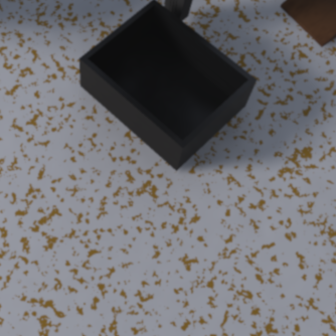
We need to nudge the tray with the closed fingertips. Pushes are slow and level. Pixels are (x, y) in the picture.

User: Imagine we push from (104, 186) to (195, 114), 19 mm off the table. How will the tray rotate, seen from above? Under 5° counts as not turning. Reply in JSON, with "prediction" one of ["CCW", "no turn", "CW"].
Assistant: {"prediction": "CCW"}
